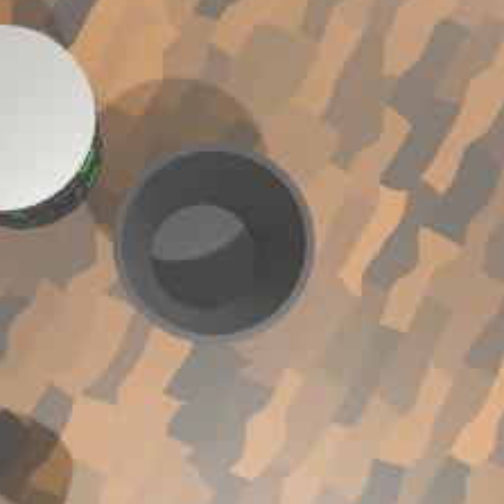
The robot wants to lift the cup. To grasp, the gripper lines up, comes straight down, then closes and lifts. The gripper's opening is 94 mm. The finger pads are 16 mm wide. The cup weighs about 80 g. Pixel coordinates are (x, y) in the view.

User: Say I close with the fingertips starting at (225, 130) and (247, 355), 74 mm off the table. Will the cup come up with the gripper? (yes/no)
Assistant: yes
